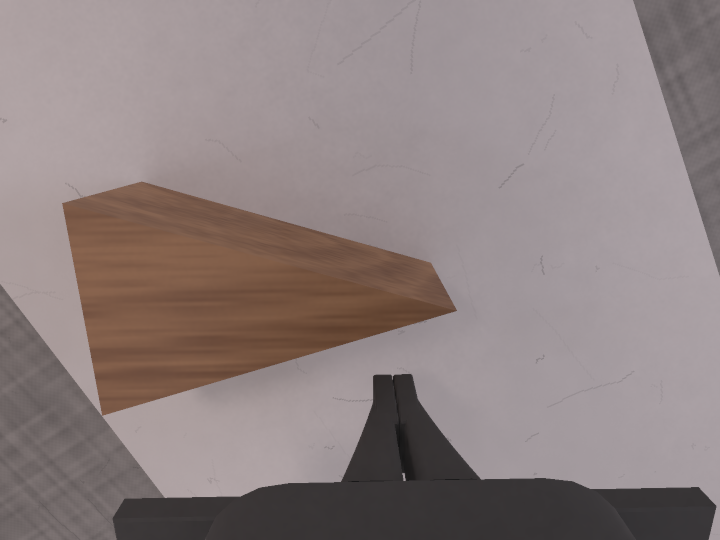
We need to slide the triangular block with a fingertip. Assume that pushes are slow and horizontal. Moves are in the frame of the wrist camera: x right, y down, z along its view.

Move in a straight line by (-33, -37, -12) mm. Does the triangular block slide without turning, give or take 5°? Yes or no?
No

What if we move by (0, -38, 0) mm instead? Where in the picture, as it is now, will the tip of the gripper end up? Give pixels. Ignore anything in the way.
(392, 270)
